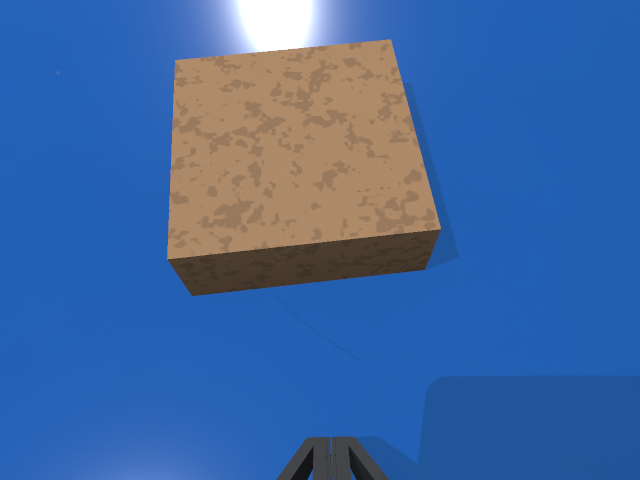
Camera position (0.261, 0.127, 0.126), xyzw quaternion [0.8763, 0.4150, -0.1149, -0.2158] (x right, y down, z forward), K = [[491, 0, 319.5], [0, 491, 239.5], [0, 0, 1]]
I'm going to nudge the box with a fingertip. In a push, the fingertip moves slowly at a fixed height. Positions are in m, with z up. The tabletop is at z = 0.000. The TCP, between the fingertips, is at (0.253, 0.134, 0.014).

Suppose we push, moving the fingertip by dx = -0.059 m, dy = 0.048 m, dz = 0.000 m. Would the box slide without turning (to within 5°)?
No.
